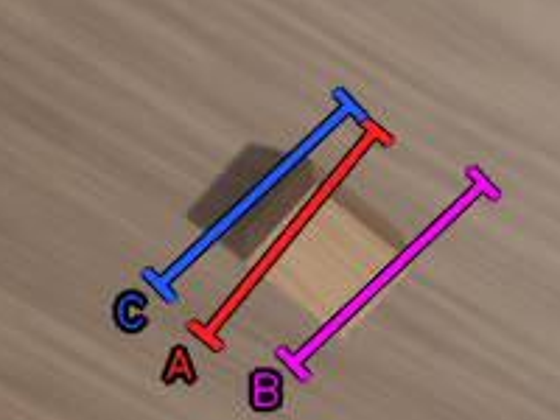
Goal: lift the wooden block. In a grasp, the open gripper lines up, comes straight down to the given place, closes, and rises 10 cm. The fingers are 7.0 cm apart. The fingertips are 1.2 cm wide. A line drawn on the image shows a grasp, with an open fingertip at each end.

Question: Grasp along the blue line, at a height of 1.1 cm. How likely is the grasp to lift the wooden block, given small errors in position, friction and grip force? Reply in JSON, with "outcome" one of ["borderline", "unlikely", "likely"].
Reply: {"outcome": "unlikely"}
